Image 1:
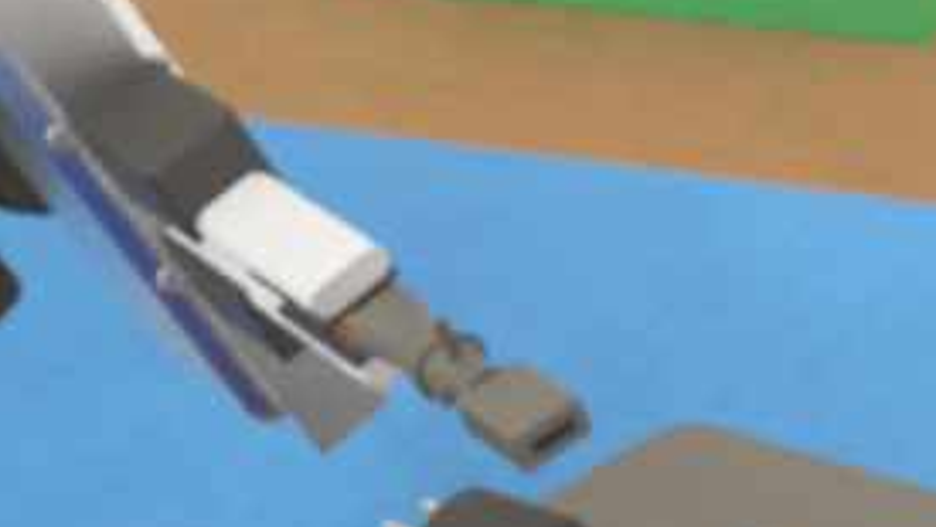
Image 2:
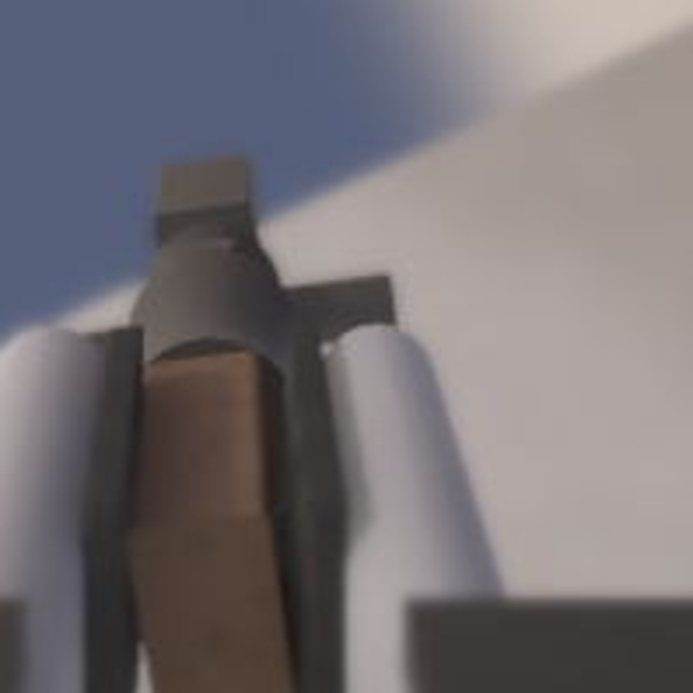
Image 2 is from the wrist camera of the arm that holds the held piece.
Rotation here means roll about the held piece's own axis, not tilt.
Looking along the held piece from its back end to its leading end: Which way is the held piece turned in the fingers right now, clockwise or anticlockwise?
Anticlockwise
